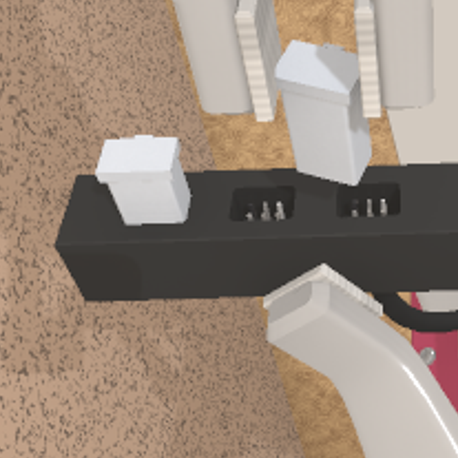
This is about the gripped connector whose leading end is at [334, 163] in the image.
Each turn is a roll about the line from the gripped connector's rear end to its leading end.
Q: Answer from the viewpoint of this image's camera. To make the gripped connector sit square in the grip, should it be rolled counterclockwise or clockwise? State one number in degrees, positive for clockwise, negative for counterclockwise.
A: -20

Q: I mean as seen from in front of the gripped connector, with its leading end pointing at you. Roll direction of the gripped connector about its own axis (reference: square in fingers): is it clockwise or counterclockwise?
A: counterclockwise
